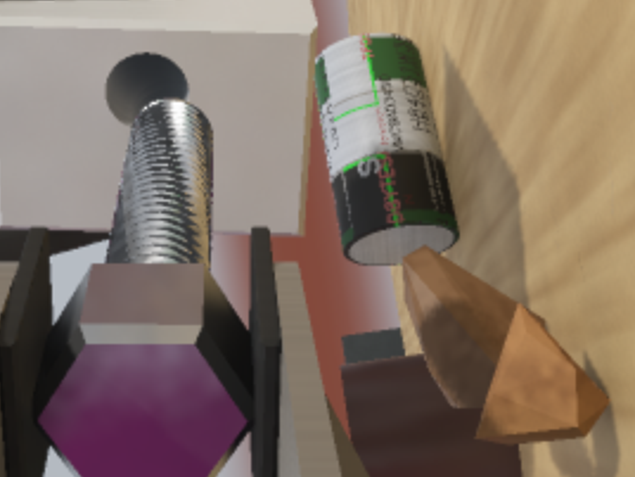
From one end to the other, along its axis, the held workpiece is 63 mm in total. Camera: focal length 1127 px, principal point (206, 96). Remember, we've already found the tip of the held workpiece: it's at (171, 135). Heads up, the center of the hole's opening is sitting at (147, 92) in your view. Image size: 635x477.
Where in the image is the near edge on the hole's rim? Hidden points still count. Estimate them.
(151, 52)

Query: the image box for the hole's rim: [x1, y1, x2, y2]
[105, 52, 188, 130]

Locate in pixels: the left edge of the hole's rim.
(105, 87)

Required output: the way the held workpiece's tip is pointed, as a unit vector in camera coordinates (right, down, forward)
[0.01, -0.37, 0.93]

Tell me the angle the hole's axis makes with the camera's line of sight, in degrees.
22°

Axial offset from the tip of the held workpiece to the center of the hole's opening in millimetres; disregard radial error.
18.9 mm

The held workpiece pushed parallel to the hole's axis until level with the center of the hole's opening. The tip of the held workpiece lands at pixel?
(175, 87)

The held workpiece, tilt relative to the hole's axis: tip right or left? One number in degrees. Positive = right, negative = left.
0

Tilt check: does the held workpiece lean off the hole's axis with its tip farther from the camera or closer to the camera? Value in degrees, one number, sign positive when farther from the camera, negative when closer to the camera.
0

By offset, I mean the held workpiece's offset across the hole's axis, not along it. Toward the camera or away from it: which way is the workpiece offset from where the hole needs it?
Toward

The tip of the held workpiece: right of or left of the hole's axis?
right

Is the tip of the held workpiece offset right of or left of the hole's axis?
right

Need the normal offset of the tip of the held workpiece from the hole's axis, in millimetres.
4.6 mm
